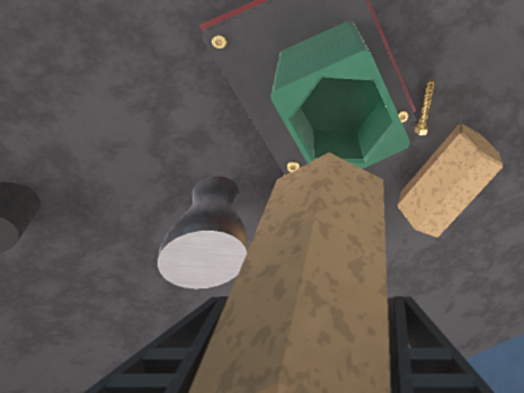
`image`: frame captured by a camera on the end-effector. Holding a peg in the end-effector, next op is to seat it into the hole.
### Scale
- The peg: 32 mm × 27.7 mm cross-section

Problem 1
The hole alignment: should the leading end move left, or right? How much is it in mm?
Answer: Right, 7.0 mm
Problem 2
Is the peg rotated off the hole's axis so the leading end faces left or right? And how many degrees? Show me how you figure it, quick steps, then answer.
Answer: Leading end at [331, 202]
30 mm back along its center line: [315, 301]
If it were straight, that would be at [341, 302]
The difference has a component of 25.9 px left
At about 5.2 px/mm, that's 25.9 / 5.2 = 5.0 mm
Its rear end leans asin(5.0 / 30) = 10° that way, so its leading end points right
Final answer: Right, 10°
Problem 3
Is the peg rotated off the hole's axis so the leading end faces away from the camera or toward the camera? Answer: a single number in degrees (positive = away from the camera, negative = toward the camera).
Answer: 2
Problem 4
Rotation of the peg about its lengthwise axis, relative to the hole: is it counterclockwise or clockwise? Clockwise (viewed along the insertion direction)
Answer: Clockwise
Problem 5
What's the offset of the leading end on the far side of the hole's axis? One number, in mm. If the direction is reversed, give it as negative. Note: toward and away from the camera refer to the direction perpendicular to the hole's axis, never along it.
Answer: 10.9
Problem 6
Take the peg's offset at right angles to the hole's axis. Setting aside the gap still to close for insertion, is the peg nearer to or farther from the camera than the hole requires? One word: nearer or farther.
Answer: farther
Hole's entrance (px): [343, 121]
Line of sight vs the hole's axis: 27°
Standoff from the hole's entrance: 24.5 mm
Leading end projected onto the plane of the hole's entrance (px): [326, 154]
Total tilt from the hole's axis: 10°
